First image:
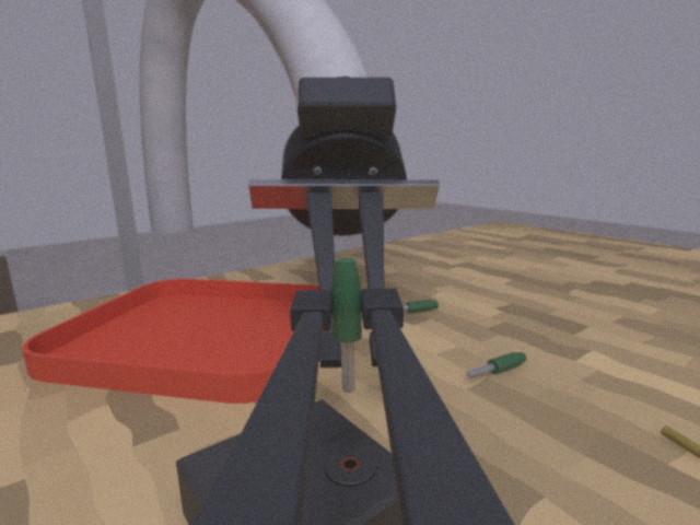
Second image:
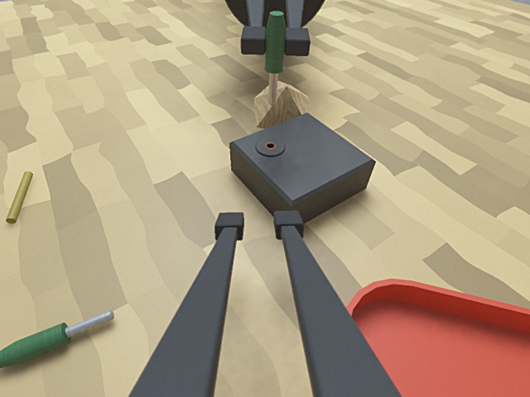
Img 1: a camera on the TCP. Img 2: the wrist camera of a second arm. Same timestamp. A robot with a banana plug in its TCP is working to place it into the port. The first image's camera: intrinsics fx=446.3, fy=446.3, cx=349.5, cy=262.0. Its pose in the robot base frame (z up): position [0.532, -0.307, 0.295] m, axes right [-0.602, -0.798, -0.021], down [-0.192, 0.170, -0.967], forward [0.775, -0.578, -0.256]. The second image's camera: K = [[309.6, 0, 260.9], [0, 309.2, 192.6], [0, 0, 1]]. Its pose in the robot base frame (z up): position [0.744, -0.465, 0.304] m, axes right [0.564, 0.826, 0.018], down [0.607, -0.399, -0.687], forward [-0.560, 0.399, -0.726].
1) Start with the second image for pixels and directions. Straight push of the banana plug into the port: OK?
Yes. It's lined up and straight, so push it straight in.
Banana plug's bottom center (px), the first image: [348, 390]
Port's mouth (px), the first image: [350, 464]
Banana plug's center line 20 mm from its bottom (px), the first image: [347, 330]
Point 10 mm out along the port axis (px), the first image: [349, 437]
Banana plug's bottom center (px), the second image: [272, 104]
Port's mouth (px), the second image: [270, 145]
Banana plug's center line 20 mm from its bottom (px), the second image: [274, 65]
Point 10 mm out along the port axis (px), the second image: [271, 131]
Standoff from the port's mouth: 26.7 mm
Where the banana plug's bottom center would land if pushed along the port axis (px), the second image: [270, 145]
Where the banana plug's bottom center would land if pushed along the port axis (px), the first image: [350, 463]
